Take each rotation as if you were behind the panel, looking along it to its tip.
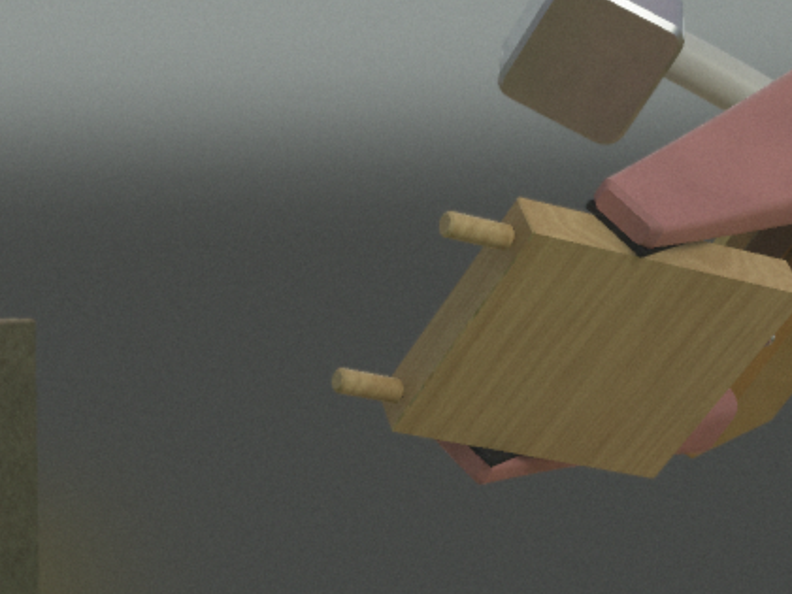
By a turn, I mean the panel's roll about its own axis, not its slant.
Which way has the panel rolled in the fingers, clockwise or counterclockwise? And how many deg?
Counterclockwise, 2.8°

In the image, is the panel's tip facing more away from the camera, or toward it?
Toward
